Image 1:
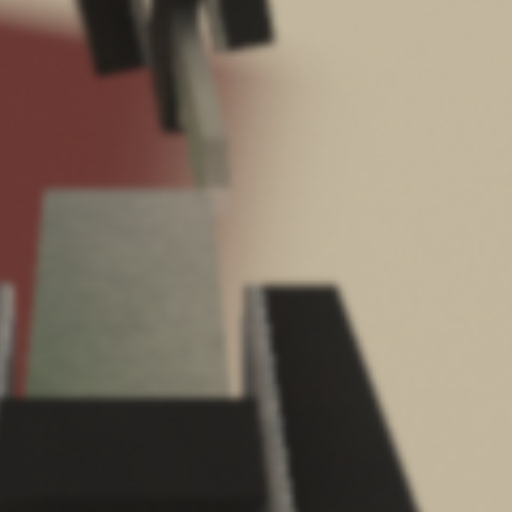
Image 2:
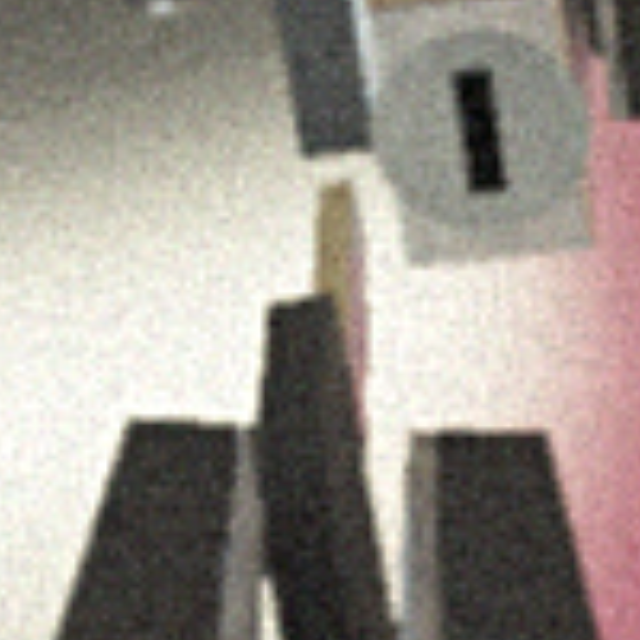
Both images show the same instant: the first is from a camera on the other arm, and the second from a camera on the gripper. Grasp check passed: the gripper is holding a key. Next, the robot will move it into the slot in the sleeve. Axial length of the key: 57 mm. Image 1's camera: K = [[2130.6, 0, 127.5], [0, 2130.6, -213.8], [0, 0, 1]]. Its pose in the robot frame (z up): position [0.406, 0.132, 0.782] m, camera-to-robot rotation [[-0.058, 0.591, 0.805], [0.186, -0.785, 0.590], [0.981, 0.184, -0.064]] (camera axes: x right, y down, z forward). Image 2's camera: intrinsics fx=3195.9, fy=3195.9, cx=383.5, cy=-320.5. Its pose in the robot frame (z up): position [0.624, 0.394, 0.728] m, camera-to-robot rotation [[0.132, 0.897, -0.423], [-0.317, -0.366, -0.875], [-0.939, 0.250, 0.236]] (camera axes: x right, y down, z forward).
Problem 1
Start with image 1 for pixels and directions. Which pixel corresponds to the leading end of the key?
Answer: x=217, y=201
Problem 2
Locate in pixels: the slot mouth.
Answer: x=127, y=304
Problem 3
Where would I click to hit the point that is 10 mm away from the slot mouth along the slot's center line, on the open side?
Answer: x=127, y=249
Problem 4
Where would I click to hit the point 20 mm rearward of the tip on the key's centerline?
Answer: x=195, y=100
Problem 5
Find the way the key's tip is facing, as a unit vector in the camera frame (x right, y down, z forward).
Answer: [0.06, 0.28, -0.96]
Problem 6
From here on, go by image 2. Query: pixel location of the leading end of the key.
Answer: x=347, y=228
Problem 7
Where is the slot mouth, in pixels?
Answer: x=480, y=131
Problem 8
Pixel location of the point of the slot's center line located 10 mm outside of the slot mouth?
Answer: x=476, y=199
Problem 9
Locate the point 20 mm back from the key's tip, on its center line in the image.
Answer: x=342, y=368
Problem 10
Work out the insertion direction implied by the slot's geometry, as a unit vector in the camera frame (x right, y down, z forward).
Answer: [0.05, -0.29, 0.95]
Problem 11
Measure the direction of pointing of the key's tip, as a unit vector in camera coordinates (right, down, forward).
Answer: [0.00, -0.21, 0.98]
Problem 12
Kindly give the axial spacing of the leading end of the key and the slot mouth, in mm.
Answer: 16
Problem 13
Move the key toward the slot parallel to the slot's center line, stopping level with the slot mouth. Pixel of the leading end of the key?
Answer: x=362, y=119
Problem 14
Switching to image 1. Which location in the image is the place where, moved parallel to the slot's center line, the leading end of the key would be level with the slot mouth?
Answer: x=225, y=283
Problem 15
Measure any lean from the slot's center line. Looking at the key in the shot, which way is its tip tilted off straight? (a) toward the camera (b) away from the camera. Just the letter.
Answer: b
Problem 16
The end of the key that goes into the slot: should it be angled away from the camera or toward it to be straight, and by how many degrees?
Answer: Toward the camera, 4°
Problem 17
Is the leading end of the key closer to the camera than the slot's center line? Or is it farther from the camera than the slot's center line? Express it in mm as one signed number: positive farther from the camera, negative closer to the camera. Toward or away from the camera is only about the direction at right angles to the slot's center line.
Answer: -1
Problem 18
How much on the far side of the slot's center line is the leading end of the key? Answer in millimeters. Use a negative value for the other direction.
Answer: -1
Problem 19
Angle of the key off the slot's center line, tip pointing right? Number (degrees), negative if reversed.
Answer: 3
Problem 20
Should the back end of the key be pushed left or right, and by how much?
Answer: Right, 3°
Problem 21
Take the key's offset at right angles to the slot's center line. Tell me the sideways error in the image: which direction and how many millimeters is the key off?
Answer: Right, 8 mm
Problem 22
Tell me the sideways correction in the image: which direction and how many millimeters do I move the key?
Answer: Left, 8 mm
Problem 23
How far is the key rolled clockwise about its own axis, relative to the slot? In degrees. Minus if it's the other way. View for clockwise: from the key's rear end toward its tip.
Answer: -1
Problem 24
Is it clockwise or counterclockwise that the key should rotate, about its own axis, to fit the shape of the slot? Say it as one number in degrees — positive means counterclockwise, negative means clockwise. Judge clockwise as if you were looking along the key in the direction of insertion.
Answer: -1
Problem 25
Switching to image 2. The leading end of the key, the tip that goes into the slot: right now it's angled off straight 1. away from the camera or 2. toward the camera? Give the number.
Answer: 1
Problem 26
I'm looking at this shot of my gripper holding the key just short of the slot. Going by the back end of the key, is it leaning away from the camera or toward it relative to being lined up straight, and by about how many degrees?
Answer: Toward the camera, 5°
